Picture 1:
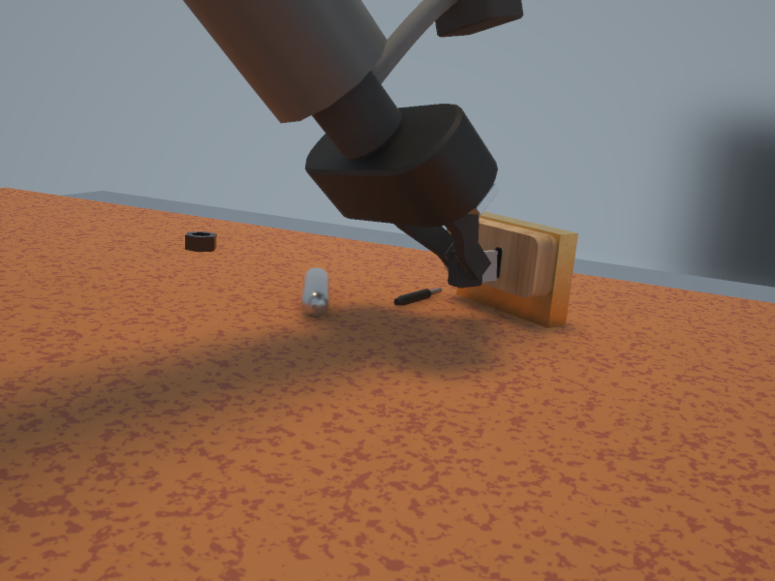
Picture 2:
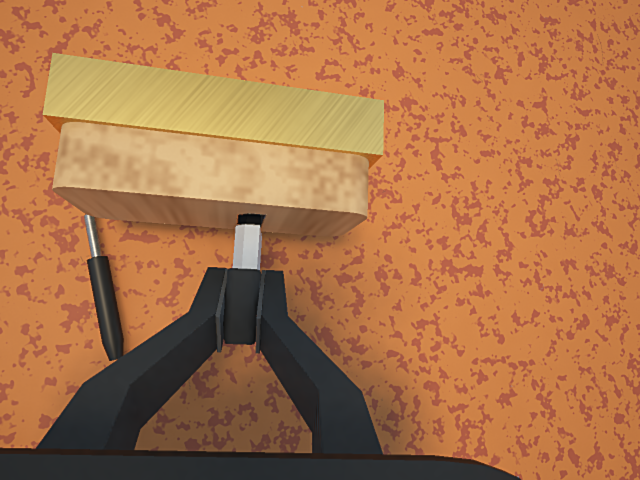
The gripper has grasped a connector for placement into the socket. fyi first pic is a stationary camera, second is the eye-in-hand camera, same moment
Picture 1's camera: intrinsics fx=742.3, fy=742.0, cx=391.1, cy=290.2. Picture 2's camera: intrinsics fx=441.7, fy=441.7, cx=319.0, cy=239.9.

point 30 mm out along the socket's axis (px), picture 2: x=243, y=309
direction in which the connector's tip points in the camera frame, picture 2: [0.04, -0.98, 0.17]

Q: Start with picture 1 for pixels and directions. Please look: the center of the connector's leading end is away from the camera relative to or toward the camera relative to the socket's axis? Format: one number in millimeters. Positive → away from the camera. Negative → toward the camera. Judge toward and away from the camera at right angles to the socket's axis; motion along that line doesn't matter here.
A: 0.5
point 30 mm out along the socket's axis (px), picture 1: x=464, y=264
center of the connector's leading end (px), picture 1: x=493, y=265
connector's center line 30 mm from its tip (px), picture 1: x=460, y=268
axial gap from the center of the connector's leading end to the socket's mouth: 3.0 mm
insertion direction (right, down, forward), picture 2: [0.04, -0.98, 0.17]
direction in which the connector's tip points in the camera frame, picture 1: [0.80, -0.09, 0.59]
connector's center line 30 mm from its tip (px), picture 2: x=243, y=319
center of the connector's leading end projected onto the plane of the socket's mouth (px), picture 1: x=496, y=264

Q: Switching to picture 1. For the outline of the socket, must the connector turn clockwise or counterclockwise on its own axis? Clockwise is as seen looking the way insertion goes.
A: clockwise
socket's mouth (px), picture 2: x=250, y=220
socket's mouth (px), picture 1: x=496, y=262

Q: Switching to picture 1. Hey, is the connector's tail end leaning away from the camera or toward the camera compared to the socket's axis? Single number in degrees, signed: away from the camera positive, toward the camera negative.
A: 0
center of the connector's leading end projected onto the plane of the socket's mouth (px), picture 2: x=250, y=221
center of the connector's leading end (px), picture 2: x=249, y=230
